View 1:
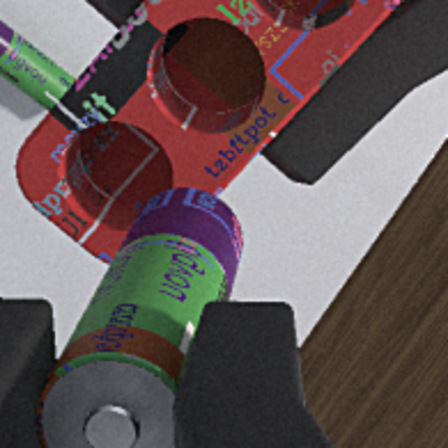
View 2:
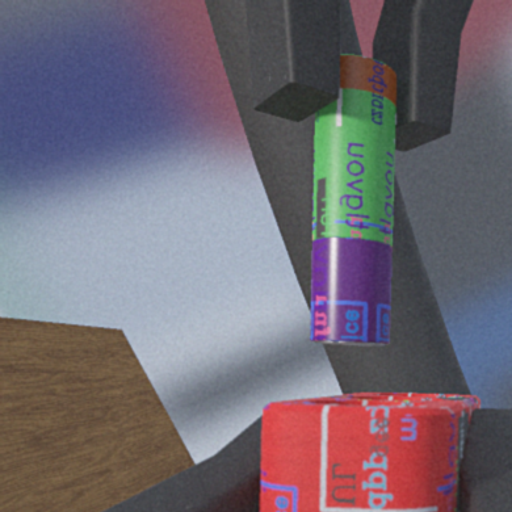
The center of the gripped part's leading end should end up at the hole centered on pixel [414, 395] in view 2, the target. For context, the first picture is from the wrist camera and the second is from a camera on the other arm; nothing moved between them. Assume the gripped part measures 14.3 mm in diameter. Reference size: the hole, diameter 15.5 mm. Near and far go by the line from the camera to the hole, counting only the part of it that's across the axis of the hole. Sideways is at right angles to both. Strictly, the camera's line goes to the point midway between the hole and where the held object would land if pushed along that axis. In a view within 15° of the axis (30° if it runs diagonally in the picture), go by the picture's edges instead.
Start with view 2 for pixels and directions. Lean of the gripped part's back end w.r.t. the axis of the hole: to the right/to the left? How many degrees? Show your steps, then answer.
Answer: Tip at [350, 344]
50 mm back along its center line: [357, 70]
If it were straight, that would be at [357, 70]
The difference has a component of 0.0 px to the right
At about 5.65 px/mm, that's 0.0 / 5.65 = 0.0 mm
Its back end leans asin(0.0 / 50) = 0° that way
Answer: 0°
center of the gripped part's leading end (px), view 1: [188, 239]
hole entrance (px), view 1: [116, 177]
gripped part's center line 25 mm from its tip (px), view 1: [157, 315]
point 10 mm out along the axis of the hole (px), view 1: [101, 199]
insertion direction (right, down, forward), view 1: [0.01, -0.35, 0.94]
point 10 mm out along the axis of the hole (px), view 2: [416, 342]
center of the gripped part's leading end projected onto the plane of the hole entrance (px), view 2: [349, 393]
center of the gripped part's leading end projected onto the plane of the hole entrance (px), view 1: [197, 216]
